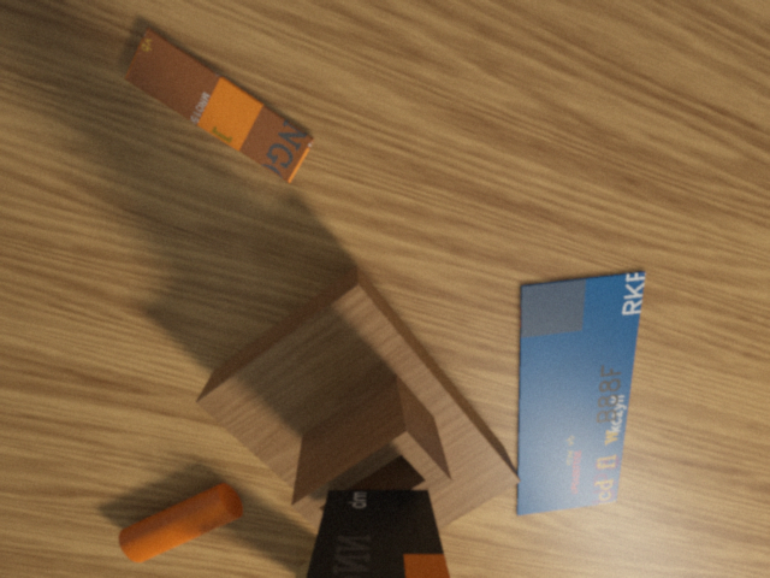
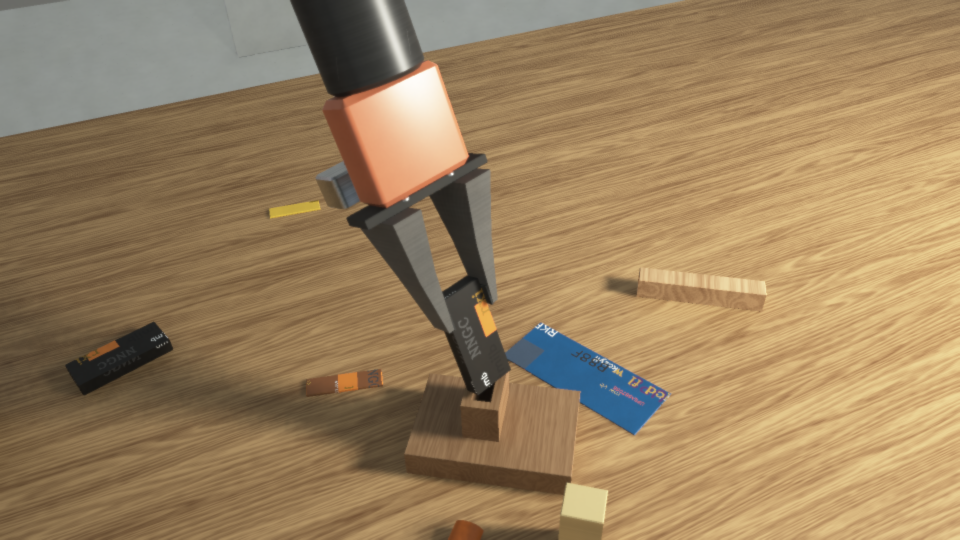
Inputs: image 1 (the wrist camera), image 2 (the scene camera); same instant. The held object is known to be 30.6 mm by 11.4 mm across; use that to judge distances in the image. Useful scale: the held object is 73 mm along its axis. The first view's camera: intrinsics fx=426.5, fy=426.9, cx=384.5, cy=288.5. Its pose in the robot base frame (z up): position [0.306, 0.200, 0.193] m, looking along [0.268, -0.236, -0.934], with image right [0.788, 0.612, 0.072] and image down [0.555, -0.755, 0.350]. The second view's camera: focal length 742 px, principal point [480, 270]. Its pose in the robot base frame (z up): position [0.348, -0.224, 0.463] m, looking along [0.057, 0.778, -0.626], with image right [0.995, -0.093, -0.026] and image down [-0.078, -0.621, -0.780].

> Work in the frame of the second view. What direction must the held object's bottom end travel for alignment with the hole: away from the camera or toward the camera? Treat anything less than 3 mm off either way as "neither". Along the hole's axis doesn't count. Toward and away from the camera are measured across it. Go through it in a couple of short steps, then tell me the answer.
The second view: leading end at [489, 380], hole at [485, 383]
The first view: leading end at [378, 507], hole at [372, 494]
Let g be the gap along the axis, d the offset away from the second view's camera, and s the offset to the right in the second view
s ≈ 3.0 mm
In the second view it looks 1.5 mm out along the axis: 0.68 g + 0.74 d = 1.5
In the first view it looks 3.8 mm out along the axis: 0.72 g - 0.5 d + 0.48 s = 3.8
Solving: g = 2.9 mm, d = -0.6 mm
=> neither

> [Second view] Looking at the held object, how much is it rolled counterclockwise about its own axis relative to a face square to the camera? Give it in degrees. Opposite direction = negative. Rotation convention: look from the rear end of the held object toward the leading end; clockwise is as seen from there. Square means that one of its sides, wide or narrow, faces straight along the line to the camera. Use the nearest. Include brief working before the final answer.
Across its leading end, its midline runs from [473, 393] to [505, 368]
Square to the camera, that would run from [469, 388] to [510, 372]
So it's rolled about 29° counterclockwise
=> 29

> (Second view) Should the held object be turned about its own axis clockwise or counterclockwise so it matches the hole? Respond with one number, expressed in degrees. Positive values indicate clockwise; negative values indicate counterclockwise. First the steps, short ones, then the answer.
Across its leading end, its midline runs from [473, 393] to [505, 368]
Matched to the hole, that would run from [485, 394] to [493, 368]
So it's rolled about 38° clockwise
=> -38

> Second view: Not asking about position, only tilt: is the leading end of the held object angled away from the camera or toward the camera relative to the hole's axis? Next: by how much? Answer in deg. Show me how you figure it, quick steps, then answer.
If it were straight, the held object would be seen about 43° from end-on
It's seen about 58° from end-on
Its rear end leans 58 - 43 = 15° away from the camera, so its leading end points toward the camera
=> Toward, 15 degrees

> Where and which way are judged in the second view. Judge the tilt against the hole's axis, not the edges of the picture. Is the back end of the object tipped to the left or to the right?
left

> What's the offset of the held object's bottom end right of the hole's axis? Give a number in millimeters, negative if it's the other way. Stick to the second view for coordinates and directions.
3.0

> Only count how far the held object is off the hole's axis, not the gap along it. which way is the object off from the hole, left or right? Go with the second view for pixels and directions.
right
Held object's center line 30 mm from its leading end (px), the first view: [378, 570]
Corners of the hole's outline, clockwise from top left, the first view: [318, 507], [401, 454], [426, 480], [344, 531]
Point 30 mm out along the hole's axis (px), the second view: [484, 351]
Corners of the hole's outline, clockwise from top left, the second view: [480, 364], [498, 367], [490, 402], [471, 400]
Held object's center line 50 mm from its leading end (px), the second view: [466, 318]
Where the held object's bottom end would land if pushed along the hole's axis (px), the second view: [489, 383]
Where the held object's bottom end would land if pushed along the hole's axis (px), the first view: [377, 499]

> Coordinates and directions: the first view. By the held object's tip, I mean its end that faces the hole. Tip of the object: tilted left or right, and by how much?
Right by 2°

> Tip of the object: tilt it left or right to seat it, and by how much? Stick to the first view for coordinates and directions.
Left by 2°
